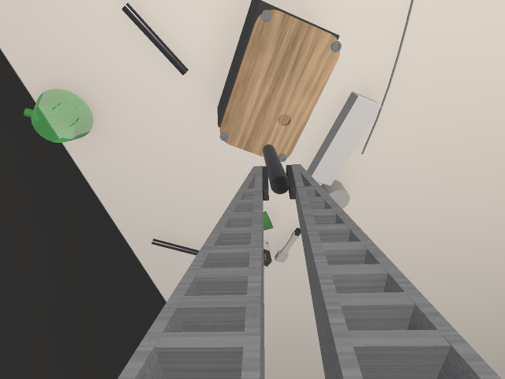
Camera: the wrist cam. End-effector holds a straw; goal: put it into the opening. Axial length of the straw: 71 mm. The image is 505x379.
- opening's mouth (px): (284, 120)
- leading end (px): (268, 150)
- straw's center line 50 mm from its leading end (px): (275, 171)
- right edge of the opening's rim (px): (290, 119)
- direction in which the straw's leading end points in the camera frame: [0.00, -0.31, 0.95]
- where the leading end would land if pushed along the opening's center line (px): (267, 124)
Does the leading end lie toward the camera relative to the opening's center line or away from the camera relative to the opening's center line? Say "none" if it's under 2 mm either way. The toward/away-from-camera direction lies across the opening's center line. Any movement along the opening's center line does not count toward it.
none
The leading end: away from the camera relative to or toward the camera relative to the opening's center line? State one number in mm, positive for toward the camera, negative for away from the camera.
-1.2
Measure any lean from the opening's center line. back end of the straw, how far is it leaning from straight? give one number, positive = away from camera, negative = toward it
-12.2°
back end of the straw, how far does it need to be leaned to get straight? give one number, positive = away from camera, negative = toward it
+12.2°
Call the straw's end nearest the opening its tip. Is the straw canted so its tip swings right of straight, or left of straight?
Left
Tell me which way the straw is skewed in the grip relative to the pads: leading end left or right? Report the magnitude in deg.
left, 3.1 degrees
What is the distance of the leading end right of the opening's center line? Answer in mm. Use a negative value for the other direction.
-13.4
